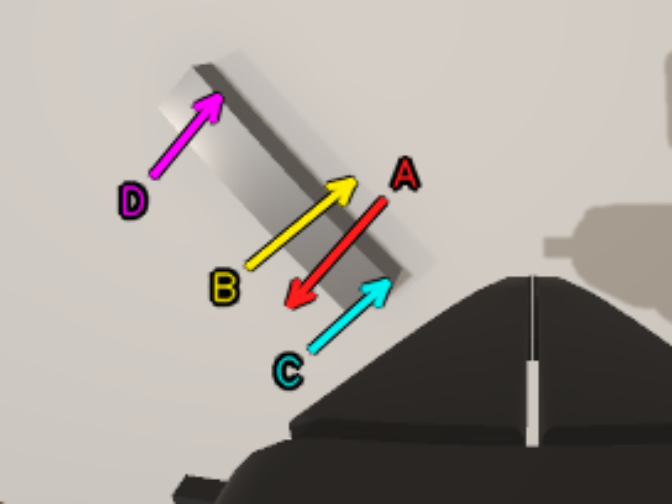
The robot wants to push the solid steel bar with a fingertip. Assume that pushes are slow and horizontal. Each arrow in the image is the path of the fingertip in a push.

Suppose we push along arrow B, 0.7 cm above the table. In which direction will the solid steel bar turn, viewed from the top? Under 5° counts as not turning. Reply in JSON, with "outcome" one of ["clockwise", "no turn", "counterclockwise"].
{"outcome": "counterclockwise"}
